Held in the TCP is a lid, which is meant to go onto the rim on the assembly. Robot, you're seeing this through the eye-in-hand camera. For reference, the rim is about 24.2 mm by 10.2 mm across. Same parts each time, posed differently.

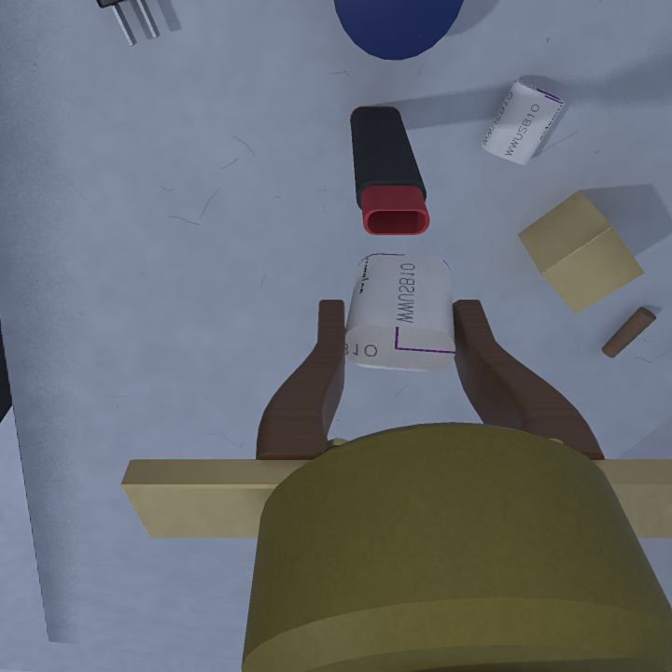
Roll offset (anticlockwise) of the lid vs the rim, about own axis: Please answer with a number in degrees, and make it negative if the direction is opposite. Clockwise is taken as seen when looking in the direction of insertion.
2

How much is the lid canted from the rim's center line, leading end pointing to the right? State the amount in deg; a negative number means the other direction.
8

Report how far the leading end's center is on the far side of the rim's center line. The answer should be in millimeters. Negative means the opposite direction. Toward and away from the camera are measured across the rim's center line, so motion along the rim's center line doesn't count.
1.9
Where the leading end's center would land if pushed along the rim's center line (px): (394, 227)

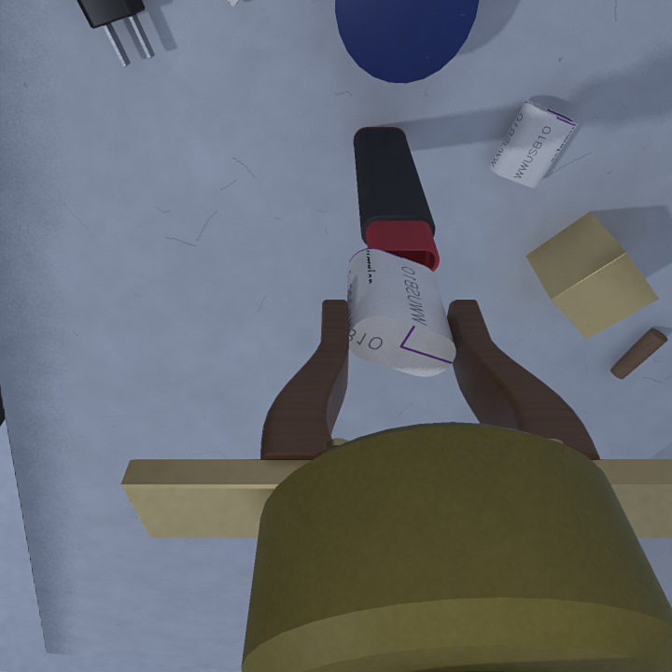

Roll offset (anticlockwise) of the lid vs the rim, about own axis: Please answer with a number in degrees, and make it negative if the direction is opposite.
-22

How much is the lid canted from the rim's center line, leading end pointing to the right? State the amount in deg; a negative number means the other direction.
0

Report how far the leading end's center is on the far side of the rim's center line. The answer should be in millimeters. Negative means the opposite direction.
-3.7
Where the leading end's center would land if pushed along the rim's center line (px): (388, 255)

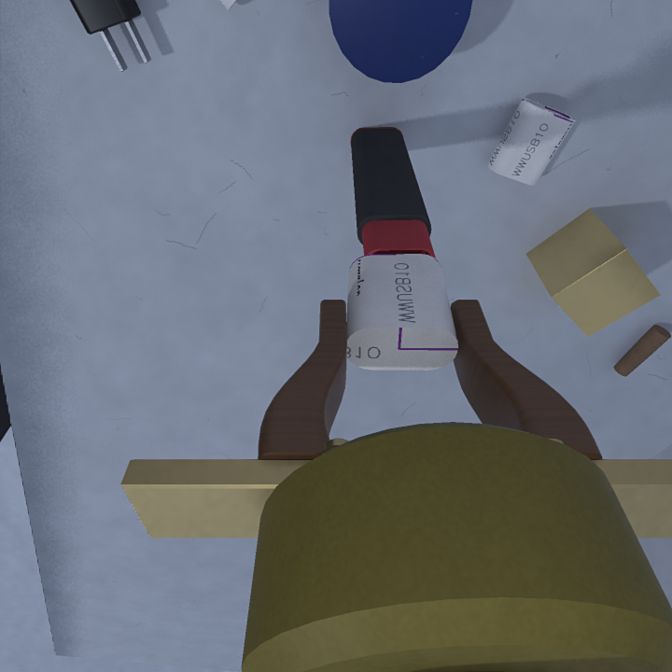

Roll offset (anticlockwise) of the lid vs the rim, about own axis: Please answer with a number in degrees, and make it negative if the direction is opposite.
1

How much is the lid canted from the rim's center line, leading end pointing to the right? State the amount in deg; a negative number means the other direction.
3

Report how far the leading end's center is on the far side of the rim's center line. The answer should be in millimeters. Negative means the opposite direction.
-3.9
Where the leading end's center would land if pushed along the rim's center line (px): (391, 253)

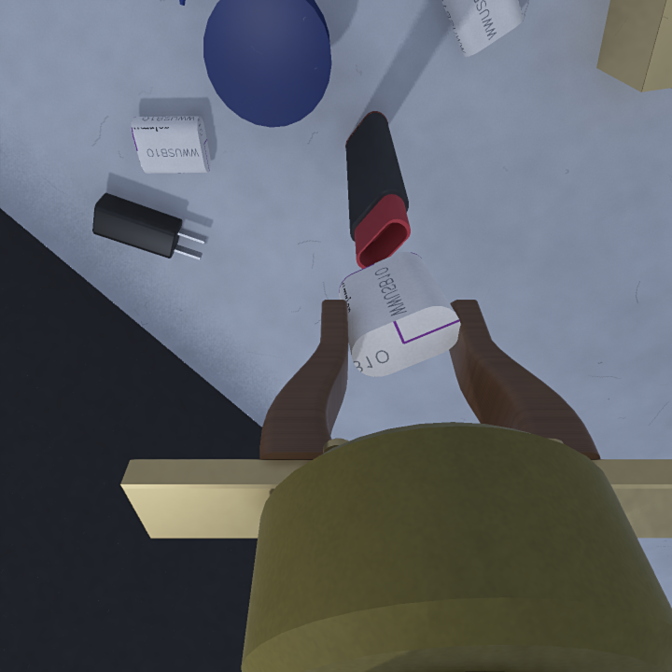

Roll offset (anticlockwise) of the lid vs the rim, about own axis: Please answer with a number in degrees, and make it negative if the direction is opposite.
-29

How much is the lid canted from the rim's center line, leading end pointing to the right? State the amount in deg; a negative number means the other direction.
-7

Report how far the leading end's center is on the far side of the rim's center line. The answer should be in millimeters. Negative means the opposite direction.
-1.8
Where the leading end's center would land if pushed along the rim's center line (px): (377, 242)
